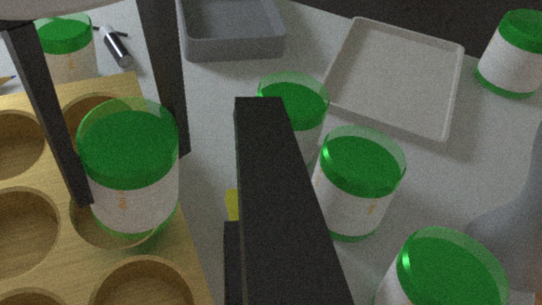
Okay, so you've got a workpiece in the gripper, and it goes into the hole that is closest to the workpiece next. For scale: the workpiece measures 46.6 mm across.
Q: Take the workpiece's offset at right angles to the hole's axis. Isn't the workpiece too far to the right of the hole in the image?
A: Yes
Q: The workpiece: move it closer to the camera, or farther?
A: Farther
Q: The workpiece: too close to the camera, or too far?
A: Too close
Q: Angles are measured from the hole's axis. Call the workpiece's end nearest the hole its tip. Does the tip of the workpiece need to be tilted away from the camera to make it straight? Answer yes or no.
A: yes
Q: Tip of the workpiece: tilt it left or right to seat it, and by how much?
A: Left by 2°
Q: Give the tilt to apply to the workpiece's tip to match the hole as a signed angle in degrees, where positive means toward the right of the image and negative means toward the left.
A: -2°
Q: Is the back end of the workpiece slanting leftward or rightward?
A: It slants leftward.
